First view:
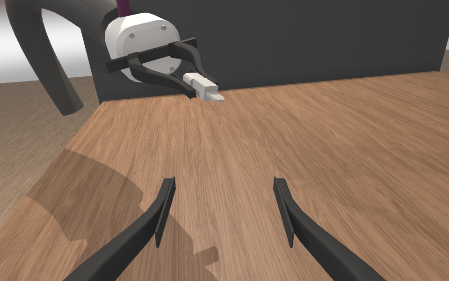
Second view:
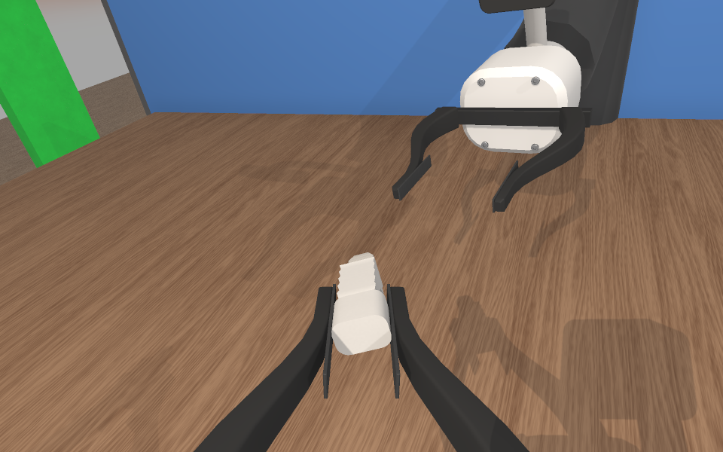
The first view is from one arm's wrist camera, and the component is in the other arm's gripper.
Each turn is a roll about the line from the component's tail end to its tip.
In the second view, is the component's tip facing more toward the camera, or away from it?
away
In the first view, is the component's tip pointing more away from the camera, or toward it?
toward
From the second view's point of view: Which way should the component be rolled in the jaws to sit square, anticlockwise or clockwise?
clockwise
